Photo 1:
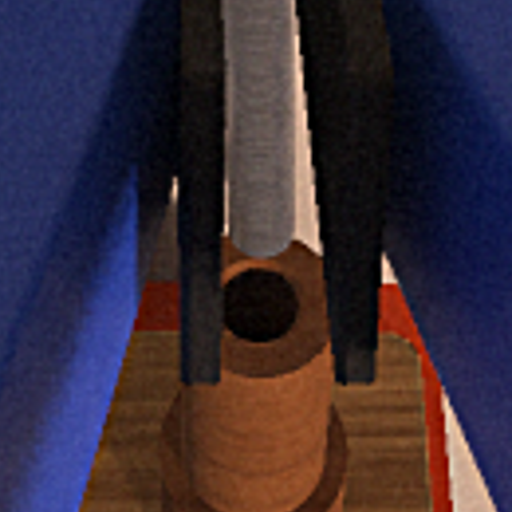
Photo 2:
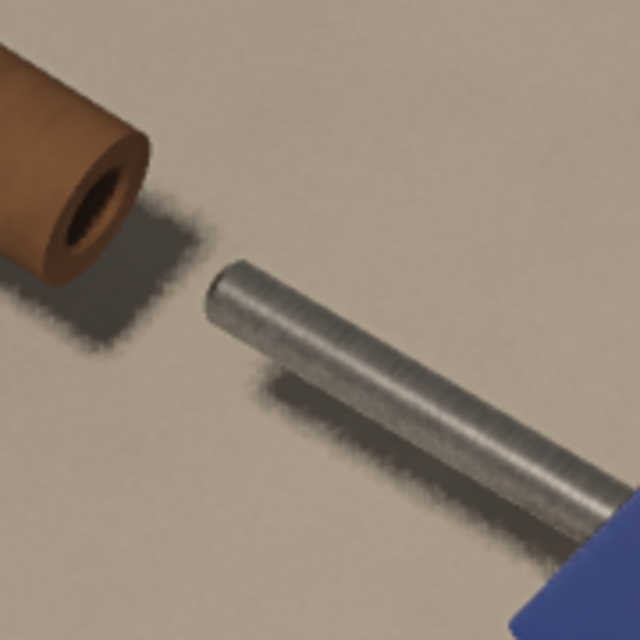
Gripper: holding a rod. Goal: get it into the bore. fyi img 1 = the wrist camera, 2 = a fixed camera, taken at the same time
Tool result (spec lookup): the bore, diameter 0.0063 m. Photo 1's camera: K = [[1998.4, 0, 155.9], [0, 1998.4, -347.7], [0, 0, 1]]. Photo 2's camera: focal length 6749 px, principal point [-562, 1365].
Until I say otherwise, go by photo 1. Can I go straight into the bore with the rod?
Yes. It's lined up and straight, so guide it straight in.
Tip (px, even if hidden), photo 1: [261, 231]
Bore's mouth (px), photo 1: [258, 301]
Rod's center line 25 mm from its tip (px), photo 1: [256, 37]
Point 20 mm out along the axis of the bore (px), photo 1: [264, 164]
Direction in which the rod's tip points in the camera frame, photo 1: [0.05, 0.71, 0.70]
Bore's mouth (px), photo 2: [97, 209]
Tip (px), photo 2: [218, 286]
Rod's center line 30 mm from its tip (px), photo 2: [576, 497]
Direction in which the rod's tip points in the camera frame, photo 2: [-0.79, -0.53, 0.31]
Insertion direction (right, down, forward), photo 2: [-0.76, -0.56, 0.32]
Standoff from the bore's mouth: 10.7 mm
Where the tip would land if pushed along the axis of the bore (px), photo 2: [97, 209]
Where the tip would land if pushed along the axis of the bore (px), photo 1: [258, 301]
